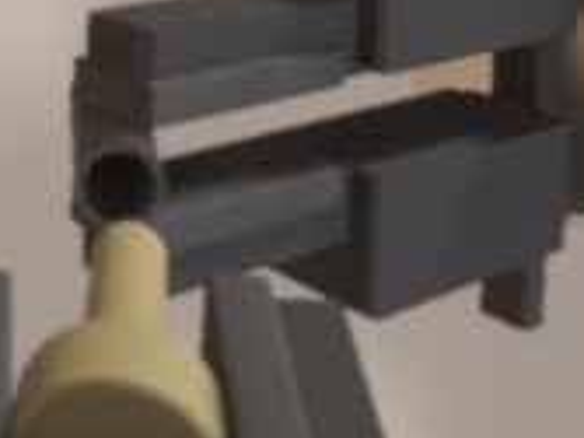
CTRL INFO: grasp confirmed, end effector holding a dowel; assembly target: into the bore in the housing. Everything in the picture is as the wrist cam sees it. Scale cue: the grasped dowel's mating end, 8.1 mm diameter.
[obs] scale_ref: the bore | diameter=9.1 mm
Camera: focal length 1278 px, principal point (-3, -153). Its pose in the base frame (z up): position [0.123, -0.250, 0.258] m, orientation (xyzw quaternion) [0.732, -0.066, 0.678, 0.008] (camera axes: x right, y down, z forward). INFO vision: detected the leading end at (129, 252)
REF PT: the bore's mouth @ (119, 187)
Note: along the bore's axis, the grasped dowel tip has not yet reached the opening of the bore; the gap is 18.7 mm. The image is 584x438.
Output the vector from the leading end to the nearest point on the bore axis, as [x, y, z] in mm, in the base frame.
[0.0, 0.3, 0.0]

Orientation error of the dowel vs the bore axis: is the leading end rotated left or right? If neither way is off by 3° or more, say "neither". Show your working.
Leading end at (129, 252)
30 mm back along its center line: (117, 412)
If it were straight, that would be at (150, 397)
The difference has a component of 34.9 px left
At about 11.48 px/mm, that's 34.9 / 11.48 = 3.0 mm
Its back end leans asin(3.0 / 30) = 6° that way, so its leading end points right
Final answer: right

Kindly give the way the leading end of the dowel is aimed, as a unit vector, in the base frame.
[1.00, 0.04, 0.07]

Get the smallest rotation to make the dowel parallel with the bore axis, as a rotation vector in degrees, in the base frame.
[0, 6, -2]

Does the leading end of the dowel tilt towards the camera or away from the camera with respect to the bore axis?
towards
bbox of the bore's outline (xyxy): [83, 152, 156, 221]
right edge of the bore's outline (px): (155, 182)
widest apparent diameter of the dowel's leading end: 60 px
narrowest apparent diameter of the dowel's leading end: 55 px
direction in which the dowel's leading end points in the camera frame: [0.13, -0.15, 0.98]
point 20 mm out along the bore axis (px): (130, 254)
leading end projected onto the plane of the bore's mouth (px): (120, 189)
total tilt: 6°
